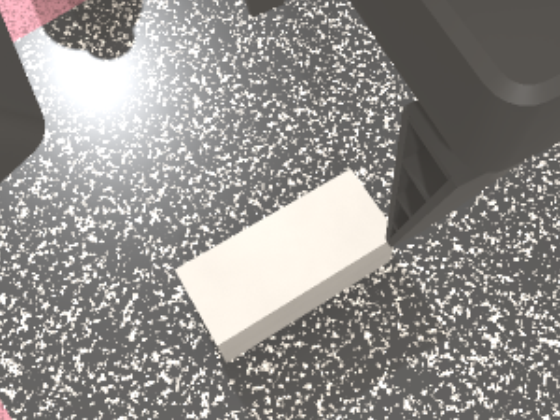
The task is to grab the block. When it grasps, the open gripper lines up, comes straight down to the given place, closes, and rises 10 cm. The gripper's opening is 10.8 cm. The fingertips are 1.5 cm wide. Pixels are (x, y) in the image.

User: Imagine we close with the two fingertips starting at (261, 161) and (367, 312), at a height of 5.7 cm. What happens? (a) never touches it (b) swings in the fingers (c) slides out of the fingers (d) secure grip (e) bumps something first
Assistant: a
